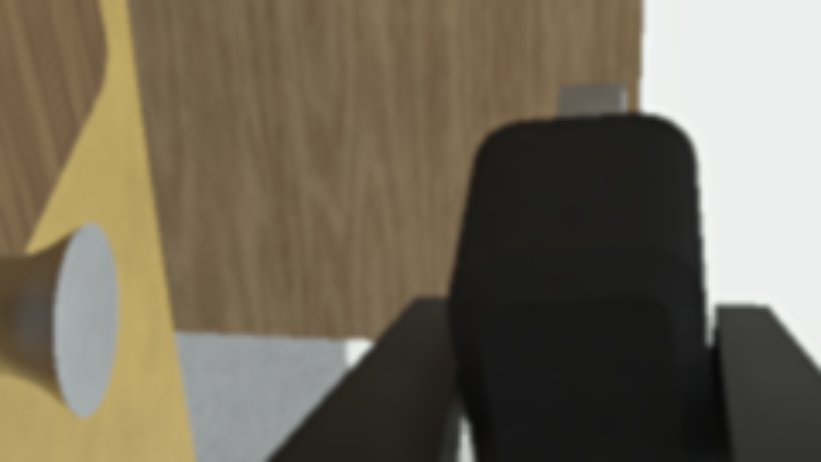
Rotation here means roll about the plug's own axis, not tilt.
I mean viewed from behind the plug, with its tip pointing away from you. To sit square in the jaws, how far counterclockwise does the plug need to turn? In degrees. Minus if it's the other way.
-7

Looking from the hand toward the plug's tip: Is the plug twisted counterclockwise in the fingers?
Yes
